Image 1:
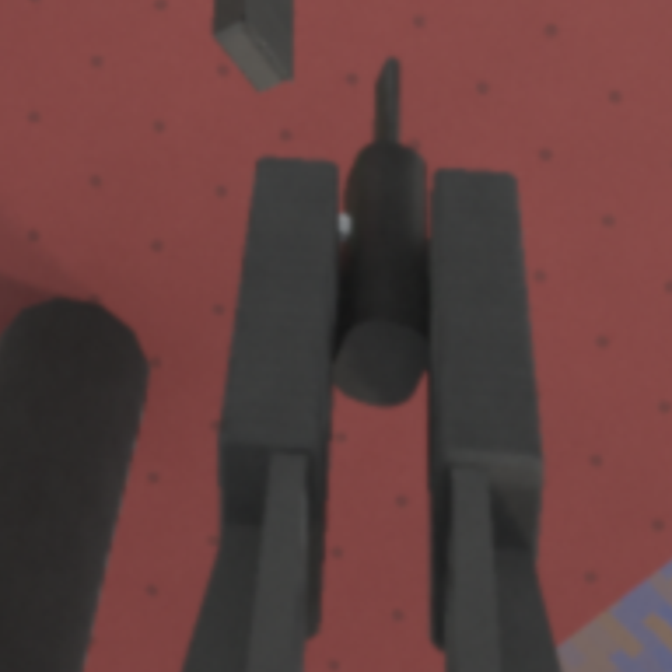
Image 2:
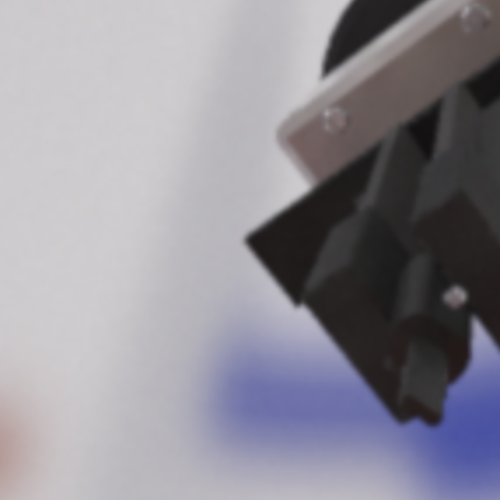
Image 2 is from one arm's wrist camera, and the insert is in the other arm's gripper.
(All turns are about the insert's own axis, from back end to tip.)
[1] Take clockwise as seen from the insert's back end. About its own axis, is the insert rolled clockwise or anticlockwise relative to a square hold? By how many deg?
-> 18° clockwise
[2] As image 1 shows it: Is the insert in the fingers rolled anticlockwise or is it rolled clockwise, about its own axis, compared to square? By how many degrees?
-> 18° clockwise
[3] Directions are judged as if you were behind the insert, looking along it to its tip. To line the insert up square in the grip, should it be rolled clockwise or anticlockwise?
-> anticlockwise
